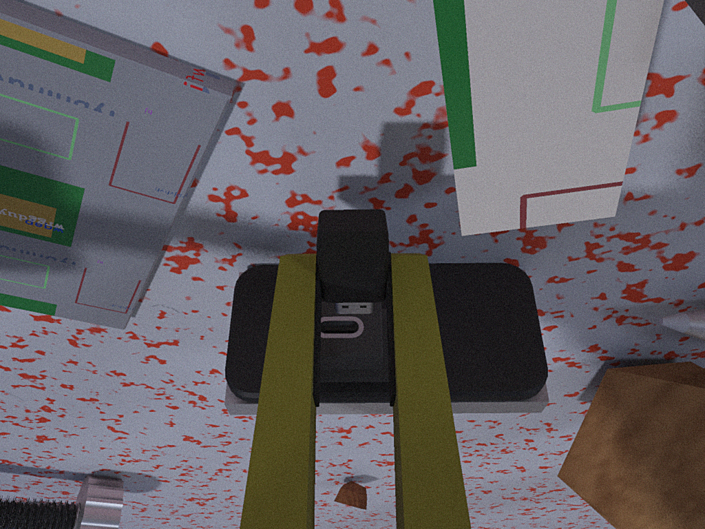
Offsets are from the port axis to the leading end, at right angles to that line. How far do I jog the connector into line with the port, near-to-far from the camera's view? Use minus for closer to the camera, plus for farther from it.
+2.8 mm

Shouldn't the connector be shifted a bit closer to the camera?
No

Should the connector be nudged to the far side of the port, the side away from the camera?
Yes

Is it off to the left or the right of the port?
right
